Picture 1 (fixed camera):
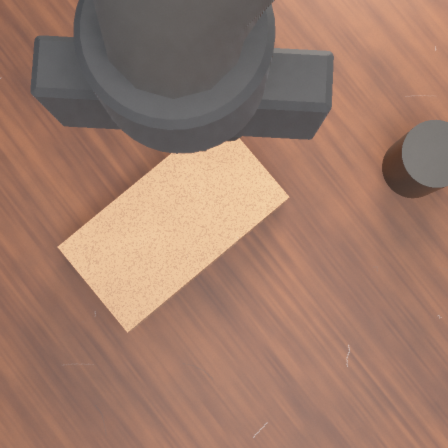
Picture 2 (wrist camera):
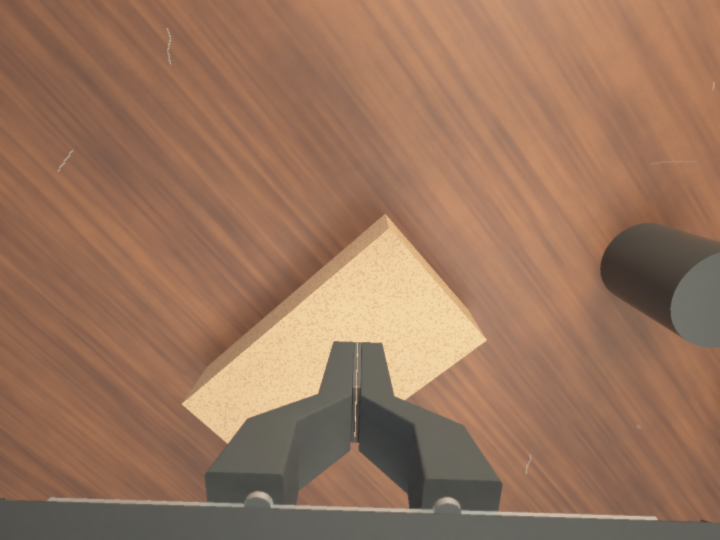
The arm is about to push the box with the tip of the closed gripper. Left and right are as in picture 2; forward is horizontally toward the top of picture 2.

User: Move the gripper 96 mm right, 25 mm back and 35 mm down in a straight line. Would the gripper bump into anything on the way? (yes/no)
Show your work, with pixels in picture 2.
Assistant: Path of the gripper's tip: [357, 366] to [579, 376]
Height above the table: 114 mm to 79 mm
Nothing is in the way.
Answer: no
